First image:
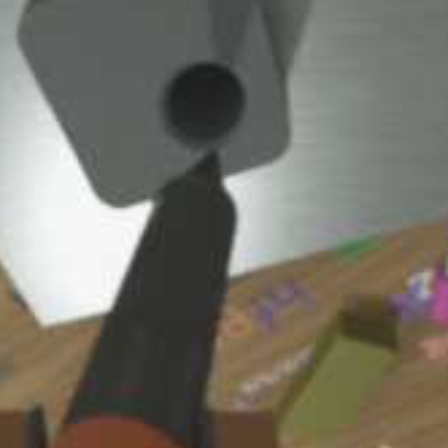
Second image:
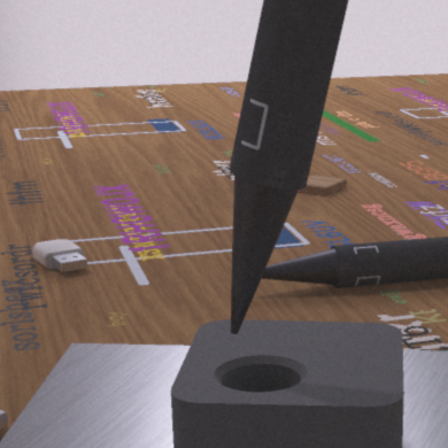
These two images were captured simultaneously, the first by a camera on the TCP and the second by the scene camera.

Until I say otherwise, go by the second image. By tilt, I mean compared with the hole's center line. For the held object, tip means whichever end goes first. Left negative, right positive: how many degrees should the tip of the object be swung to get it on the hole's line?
13°
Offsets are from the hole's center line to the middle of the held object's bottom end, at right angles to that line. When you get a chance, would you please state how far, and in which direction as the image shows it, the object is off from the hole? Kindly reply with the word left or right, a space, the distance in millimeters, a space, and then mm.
left 6.4 mm
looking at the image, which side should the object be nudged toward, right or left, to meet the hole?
right
